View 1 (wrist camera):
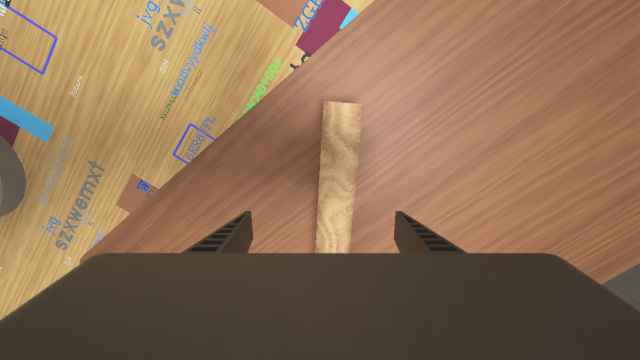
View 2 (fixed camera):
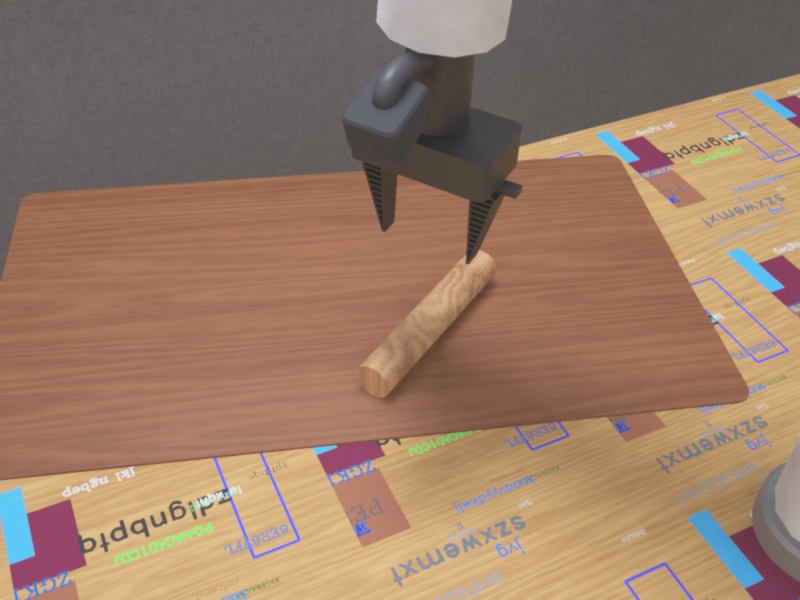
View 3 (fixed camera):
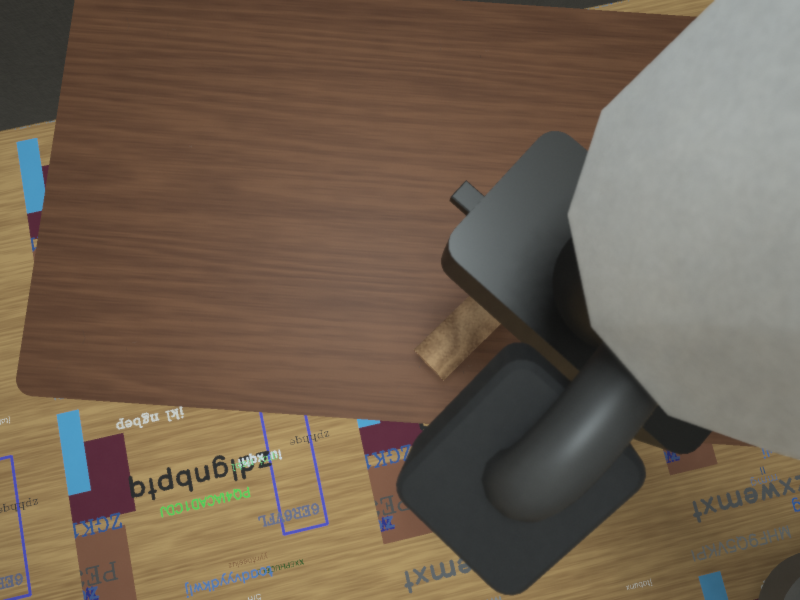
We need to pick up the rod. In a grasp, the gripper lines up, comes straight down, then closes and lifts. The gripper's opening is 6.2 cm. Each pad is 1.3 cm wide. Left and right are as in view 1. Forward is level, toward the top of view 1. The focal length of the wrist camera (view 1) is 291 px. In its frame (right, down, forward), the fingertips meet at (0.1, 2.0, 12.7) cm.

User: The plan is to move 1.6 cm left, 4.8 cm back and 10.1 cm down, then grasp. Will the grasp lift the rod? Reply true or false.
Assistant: false

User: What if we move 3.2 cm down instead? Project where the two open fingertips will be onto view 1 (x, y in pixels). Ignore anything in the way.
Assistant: (266, 199) and (380, 199)

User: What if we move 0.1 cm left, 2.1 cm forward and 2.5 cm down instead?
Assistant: (258, 164) and (383, 164)

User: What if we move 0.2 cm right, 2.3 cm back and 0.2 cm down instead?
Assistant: (260, 268) and (394, 268)

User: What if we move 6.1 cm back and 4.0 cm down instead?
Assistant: (273, 286) and (372, 286)

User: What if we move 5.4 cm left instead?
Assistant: (128, 224) and (270, 224)

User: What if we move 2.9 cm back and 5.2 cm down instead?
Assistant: (274, 232) and (371, 231)
